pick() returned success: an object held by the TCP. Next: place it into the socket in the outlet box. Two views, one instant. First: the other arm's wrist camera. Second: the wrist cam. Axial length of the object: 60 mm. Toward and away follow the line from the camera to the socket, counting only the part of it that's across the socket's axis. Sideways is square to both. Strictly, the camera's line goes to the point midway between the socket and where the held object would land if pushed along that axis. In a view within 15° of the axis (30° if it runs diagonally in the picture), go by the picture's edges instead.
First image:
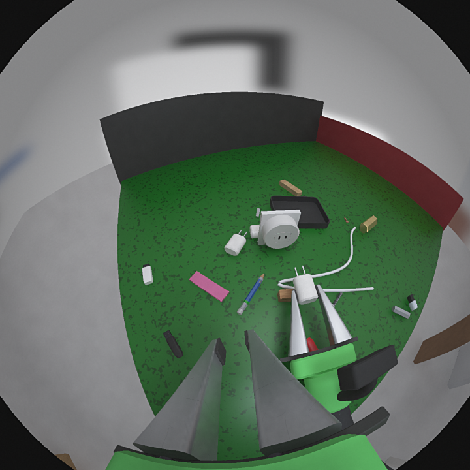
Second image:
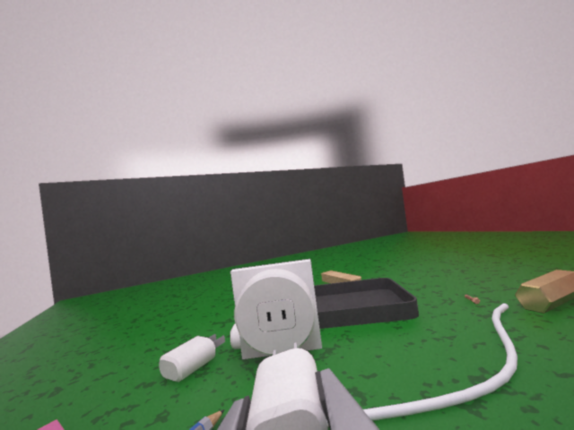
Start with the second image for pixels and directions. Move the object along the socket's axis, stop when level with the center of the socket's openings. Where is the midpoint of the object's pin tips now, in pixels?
(286, 309)
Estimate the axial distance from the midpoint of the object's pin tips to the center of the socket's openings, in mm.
70.9
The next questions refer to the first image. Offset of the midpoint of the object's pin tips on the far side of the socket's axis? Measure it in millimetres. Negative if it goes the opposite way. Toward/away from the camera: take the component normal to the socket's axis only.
-0.3
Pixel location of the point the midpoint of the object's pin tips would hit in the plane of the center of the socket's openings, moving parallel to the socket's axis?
(287, 235)
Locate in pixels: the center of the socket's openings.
(282, 237)
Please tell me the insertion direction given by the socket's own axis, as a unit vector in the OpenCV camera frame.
[-0.07, -0.72, 0.69]
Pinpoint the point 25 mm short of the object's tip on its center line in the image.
(302, 280)
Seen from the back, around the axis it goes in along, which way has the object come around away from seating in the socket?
Counterclockwise
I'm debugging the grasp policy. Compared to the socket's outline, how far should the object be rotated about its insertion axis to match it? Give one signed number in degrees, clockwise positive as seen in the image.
12°
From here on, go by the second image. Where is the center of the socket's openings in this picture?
(276, 315)
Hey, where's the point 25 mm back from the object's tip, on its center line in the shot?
(286, 377)
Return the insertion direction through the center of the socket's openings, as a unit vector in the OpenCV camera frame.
[-0.01, 0.01, 1.00]
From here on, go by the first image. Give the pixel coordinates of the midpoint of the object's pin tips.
(298, 267)
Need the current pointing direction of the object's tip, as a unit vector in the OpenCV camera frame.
[-0.07, -0.72, 0.69]
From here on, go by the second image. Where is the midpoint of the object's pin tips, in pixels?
(286, 351)
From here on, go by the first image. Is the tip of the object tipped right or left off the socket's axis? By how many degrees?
1 degree right
